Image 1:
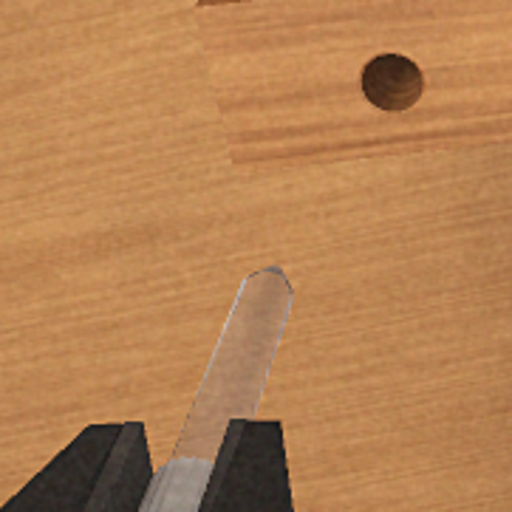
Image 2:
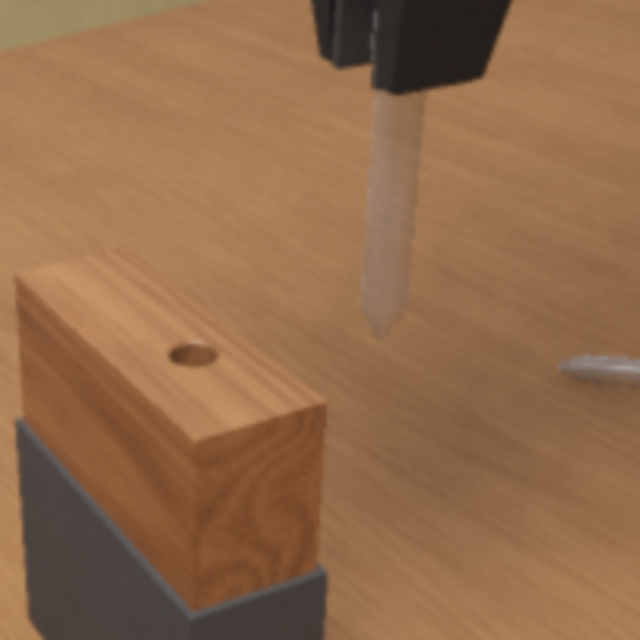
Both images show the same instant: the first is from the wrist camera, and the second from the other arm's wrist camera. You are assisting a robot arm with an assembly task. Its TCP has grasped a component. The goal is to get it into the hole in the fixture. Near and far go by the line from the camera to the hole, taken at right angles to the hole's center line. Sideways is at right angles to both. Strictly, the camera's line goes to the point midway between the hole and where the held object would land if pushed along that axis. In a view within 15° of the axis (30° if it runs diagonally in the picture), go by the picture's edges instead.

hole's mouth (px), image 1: (392, 84)
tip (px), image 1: (275, 269)
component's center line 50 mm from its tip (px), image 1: (204, 462)
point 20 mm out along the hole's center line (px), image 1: (378, 134)
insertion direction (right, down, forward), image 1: [-0.01, -0.44, 0.90]
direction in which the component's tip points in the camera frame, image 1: [-0.01, -0.44, 0.90]
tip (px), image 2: (380, 338)
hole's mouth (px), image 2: (193, 353)
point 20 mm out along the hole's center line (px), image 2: (193, 265)
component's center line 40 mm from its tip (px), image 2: (396, 142)
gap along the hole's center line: 7.2 mm
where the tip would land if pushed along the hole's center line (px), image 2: (377, 370)
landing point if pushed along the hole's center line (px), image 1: (283, 249)

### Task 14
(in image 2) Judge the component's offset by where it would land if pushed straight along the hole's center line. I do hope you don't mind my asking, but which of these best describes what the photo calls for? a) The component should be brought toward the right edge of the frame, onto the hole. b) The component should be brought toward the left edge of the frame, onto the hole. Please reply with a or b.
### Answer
b

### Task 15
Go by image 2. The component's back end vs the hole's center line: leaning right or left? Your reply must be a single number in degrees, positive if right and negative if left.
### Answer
0.0

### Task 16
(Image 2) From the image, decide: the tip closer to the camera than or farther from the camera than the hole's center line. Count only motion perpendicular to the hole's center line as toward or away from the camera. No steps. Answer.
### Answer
closer
